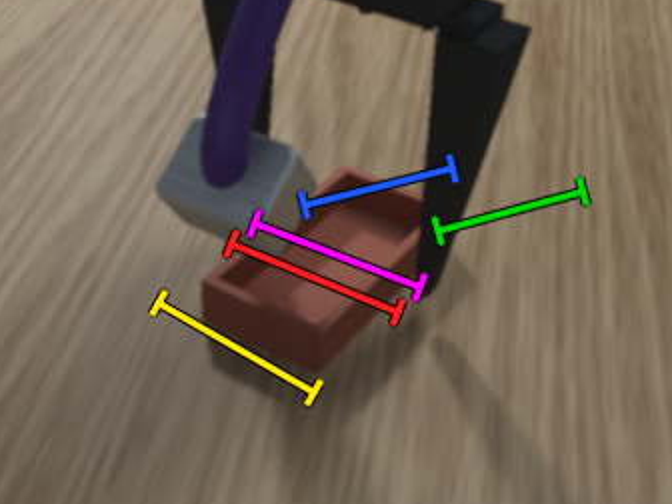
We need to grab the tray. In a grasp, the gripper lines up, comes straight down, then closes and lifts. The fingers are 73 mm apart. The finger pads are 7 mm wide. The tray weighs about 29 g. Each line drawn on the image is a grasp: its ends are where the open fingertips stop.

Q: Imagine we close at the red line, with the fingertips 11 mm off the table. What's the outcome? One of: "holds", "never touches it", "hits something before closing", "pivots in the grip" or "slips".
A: holds
